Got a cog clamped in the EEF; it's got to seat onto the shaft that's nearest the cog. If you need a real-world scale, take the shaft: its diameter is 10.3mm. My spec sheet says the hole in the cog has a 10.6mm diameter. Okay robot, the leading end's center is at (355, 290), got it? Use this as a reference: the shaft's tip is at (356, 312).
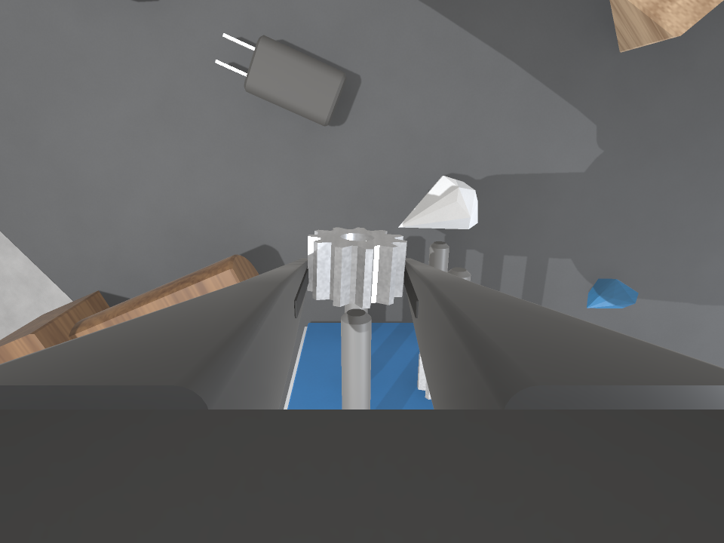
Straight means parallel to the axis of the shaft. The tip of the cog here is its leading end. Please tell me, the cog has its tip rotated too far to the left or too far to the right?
Too far to the left.
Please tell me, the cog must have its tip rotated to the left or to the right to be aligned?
To the right.
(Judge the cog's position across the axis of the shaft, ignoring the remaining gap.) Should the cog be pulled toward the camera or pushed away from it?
pushed
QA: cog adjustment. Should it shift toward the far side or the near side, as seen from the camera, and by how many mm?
Far side, 1.4 mm
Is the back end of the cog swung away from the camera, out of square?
Yes
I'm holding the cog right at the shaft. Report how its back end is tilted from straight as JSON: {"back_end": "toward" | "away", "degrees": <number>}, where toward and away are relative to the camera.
{"back_end": "away", "degrees": 2}
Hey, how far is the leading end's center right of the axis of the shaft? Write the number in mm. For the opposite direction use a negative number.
-0.4
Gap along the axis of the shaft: 8.4 mm
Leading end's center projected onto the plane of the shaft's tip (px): (355, 314)
